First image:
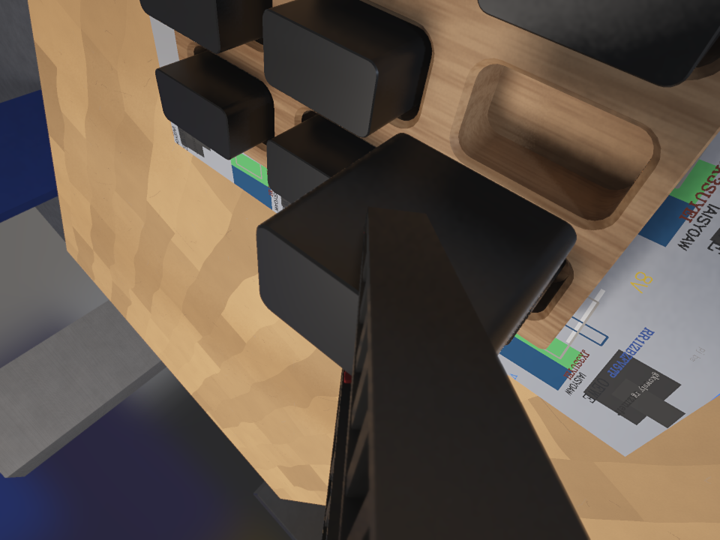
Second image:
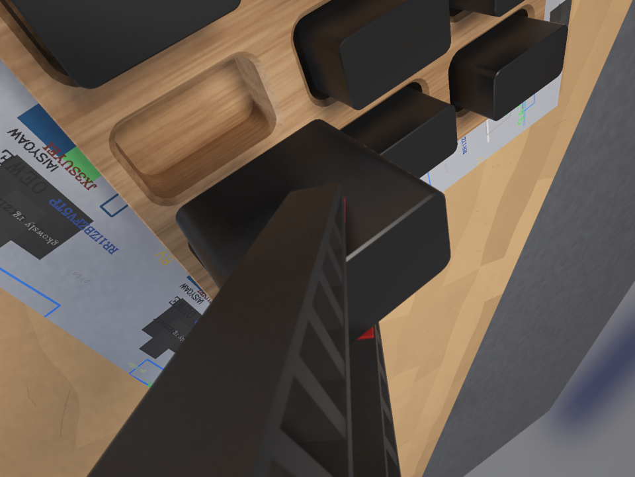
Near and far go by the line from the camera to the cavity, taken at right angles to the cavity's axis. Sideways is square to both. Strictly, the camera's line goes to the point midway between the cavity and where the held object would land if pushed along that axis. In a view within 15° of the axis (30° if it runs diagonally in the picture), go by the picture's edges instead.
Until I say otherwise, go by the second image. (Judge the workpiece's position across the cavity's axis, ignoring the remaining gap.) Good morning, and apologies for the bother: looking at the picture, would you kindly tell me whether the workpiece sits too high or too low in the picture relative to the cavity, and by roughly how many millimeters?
Too low, by 1.9 mm
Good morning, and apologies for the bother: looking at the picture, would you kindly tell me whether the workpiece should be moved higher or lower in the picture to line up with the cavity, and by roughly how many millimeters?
Higher, by 1.9 mm
